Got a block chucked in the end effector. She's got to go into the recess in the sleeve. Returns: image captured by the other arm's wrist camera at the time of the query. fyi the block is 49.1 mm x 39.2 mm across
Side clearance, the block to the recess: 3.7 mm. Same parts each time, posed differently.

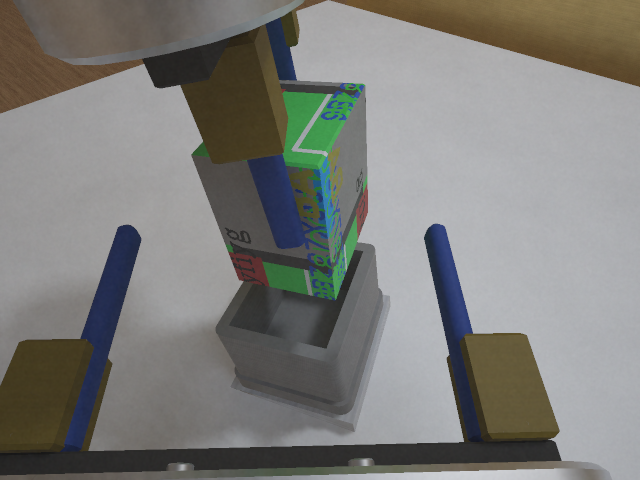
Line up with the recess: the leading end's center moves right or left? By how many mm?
left, 8.1 mm
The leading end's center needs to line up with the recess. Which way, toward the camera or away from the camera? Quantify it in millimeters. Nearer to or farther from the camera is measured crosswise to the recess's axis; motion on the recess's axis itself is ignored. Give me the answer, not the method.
away, 5.0 mm
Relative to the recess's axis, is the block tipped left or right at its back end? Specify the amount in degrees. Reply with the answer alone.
right, 2 degrees
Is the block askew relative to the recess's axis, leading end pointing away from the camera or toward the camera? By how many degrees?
away, 2 degrees
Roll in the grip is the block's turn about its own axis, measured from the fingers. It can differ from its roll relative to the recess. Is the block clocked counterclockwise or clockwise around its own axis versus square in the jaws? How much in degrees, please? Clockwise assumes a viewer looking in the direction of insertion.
clockwise, 19 degrees
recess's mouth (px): (299, 286)
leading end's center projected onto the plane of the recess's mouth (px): (318, 289)
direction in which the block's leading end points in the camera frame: [0.10, 0.70, 0.71]

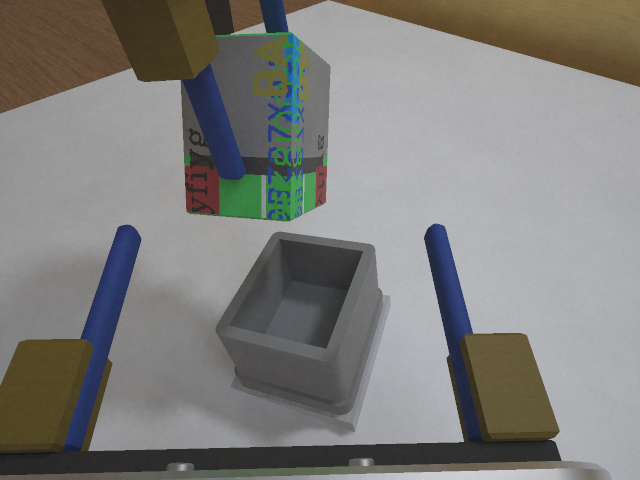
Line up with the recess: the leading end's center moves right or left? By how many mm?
right, 5.0 mm
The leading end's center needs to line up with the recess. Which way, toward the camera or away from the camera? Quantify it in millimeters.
toward, 5.6 mm
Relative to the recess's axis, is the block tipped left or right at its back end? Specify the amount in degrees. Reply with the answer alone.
right, 17 degrees
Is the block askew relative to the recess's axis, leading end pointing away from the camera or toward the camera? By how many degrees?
toward, 28 degrees
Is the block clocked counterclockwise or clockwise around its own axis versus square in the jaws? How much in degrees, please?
clockwise, 1 degree
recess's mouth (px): (299, 286)
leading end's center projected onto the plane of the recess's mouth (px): (287, 281)
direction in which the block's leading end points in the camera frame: [-0.03, 0.97, 0.22]
